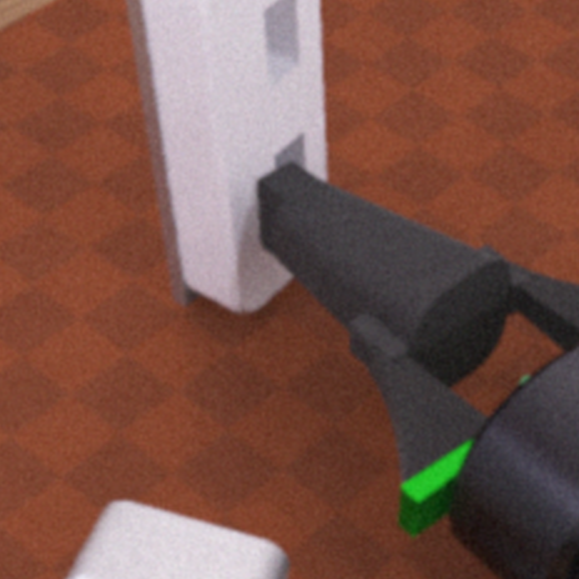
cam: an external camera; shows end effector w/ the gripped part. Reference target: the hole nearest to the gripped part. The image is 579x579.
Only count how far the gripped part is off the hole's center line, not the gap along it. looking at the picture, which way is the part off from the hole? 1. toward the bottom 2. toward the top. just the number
1
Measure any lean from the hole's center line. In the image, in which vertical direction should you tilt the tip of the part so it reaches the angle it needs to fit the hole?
Down
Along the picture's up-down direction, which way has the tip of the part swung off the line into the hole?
Upward
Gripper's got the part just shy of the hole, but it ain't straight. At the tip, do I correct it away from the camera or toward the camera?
Toward
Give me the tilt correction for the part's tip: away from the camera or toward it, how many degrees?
Toward the camera, 8°
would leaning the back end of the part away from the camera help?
yes
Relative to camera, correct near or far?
Far
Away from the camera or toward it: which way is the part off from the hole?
toward
